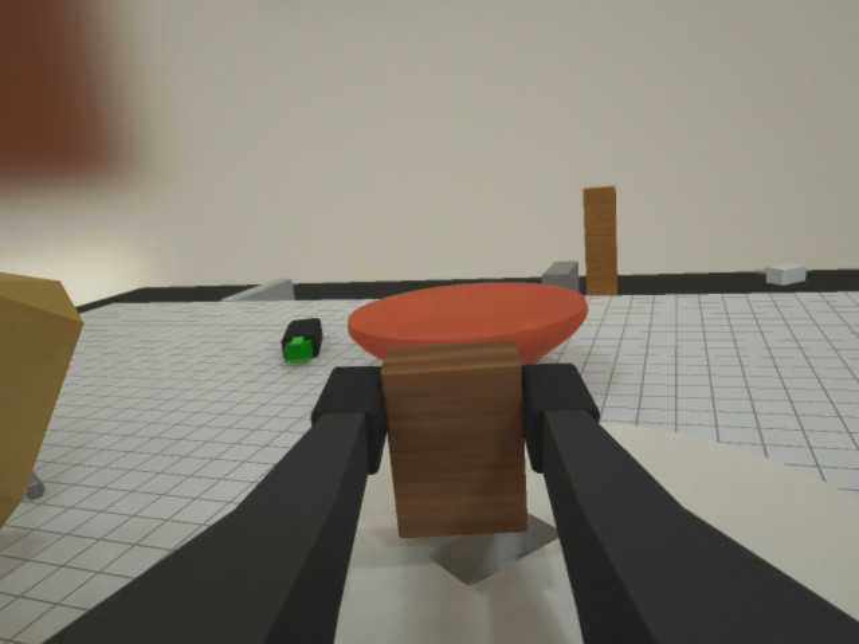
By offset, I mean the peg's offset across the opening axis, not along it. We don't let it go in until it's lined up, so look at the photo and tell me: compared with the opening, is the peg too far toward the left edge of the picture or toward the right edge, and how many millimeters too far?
Toward the left edge, 5.9 mm
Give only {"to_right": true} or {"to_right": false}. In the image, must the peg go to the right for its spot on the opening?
{"to_right": true}
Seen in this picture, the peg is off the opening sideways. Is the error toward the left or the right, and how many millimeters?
Toward the left, 5.9 mm
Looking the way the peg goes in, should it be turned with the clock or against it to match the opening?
Against it
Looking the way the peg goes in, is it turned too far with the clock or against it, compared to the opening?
With it
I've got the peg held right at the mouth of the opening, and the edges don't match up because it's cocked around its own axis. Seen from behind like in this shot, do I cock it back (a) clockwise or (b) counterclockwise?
b
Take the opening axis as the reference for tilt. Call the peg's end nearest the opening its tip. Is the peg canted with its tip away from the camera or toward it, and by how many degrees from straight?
Tip away from the camera, 4.6°
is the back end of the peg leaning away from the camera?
no
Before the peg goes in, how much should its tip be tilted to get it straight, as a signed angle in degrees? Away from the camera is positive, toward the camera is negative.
-4.6°
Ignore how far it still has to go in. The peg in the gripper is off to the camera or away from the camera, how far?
Away from the camera, 0.9 mm.
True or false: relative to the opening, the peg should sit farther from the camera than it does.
False
